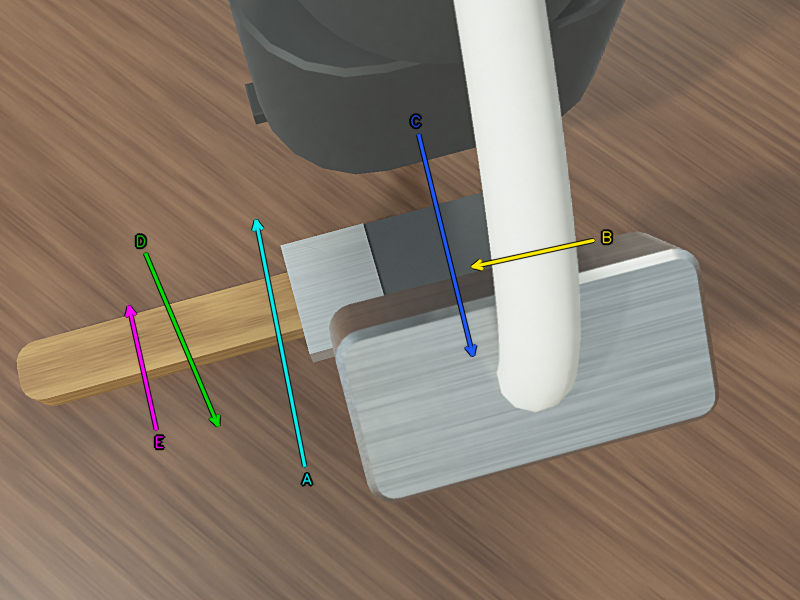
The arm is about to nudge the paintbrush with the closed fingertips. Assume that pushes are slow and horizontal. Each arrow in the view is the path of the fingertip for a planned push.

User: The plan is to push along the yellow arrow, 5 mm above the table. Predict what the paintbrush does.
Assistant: It slides along with almost no turn.

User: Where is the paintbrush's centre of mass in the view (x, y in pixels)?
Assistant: (307, 301)
